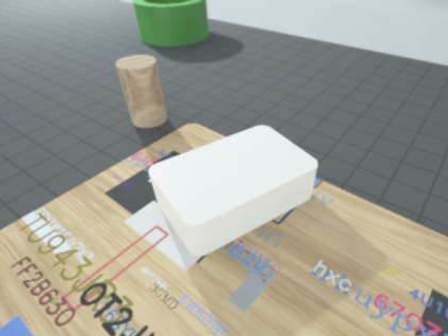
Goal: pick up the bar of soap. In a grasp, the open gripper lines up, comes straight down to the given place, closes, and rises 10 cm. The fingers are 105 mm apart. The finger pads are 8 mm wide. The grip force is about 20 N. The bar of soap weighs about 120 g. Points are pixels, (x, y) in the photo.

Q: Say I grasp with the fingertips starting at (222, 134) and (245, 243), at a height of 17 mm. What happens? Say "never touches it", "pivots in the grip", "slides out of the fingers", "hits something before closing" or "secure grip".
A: secure grip
